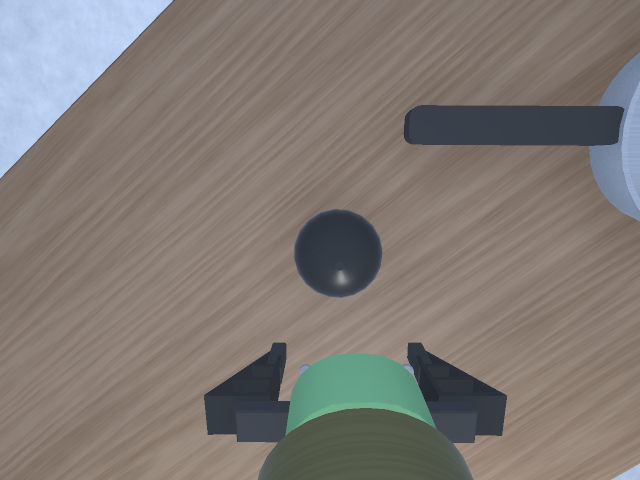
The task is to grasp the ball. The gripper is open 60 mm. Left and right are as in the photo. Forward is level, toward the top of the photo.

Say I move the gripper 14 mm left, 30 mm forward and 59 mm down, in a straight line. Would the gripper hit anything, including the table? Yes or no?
Yes

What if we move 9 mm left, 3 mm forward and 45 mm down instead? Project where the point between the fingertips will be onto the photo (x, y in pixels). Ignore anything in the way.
[328, 306]

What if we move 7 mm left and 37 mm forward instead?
[334, 279]
